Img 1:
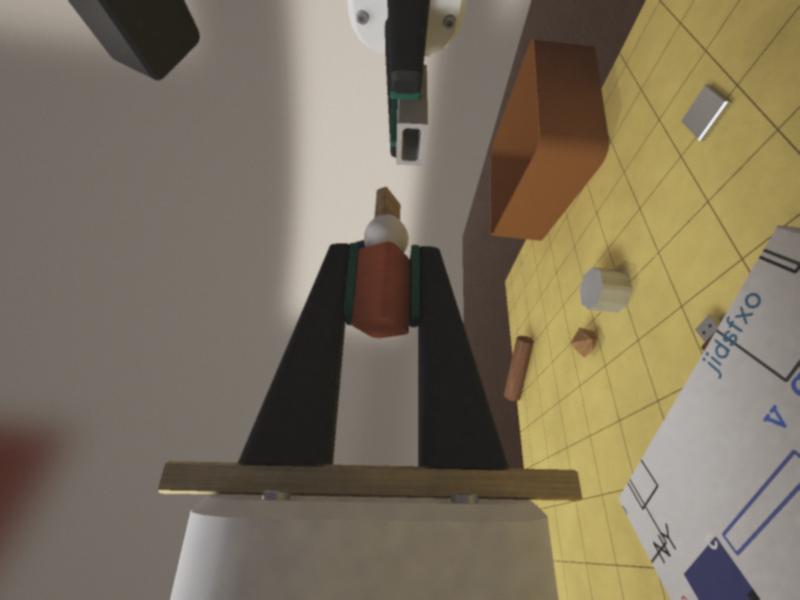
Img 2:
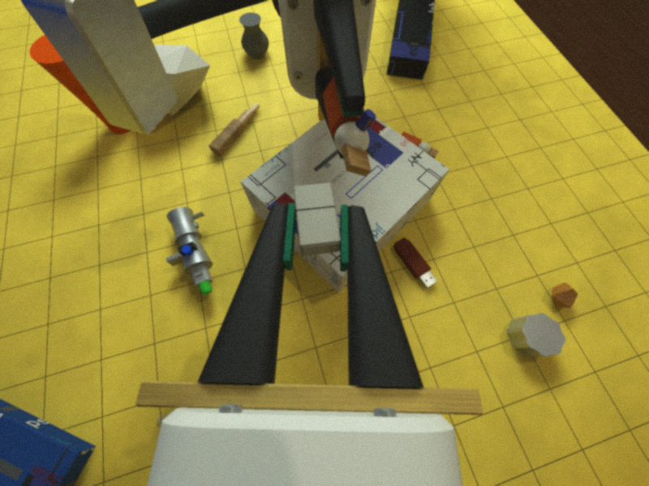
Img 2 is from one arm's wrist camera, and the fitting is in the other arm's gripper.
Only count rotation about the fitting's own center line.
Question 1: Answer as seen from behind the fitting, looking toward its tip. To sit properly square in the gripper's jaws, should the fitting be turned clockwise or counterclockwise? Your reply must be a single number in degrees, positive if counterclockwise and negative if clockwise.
-30
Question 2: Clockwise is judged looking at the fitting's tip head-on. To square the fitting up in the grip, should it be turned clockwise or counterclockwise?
counterclockwise
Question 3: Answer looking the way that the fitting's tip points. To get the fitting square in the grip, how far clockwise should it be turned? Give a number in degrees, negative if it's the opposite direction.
30
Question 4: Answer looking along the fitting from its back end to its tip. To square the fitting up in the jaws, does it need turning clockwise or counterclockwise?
clockwise
